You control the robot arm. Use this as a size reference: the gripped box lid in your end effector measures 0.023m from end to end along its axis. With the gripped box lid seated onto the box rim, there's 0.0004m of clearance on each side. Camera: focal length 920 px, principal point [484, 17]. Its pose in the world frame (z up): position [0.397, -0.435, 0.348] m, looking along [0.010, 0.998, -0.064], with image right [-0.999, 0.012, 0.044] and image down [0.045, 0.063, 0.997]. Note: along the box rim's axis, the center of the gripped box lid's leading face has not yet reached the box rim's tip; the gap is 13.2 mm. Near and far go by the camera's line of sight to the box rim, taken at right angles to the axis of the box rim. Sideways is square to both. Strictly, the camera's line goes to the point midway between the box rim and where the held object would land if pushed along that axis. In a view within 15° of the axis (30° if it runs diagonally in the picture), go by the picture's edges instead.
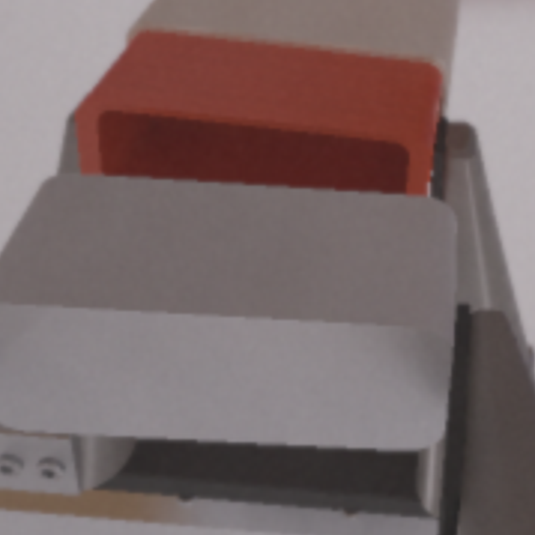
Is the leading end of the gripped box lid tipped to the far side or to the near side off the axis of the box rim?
Near side
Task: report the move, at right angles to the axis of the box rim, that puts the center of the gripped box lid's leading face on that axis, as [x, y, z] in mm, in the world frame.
[2.6, -1.7, -3.3]
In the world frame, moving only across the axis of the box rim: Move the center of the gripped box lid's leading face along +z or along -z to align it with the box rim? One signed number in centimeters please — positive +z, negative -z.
-0.3
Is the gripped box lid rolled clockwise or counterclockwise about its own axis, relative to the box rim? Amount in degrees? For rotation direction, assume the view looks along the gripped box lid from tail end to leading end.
1° counterclockwise
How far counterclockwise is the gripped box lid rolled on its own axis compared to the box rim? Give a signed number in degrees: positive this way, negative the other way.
1
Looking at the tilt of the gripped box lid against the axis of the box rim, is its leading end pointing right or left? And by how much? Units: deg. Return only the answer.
4° left
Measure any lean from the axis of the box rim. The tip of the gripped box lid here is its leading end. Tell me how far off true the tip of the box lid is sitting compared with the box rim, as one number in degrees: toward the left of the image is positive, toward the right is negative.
4°
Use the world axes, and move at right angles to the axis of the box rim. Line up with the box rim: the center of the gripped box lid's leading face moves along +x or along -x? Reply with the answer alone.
+x
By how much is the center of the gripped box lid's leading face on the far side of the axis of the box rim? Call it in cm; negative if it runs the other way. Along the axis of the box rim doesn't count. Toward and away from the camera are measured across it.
0.2
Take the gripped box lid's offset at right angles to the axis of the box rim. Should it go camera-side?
Yes.
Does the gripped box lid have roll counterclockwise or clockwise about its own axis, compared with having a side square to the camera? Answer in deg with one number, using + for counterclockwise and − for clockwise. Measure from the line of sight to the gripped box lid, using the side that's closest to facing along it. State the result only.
13
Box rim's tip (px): [253, 173]
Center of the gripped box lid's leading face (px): [252, 246]
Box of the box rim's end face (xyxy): [73, 99, 432, 243]
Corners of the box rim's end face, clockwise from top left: [73, 99], [432, 139], [421, 243], [83, 205]
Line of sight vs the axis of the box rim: 39°
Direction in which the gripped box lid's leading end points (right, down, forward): [-0.01, -0.52, 0.85]
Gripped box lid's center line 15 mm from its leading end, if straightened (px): [223, 320]
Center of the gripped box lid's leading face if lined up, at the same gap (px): [230, 226]
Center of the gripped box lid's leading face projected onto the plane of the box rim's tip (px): [273, 192]
